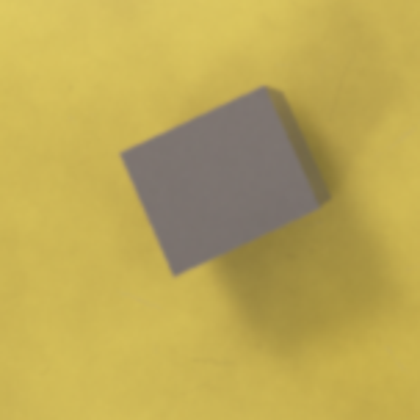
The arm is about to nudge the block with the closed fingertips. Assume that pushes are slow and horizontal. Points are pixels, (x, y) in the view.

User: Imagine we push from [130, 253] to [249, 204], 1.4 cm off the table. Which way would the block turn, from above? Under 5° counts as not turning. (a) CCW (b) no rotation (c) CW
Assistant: a
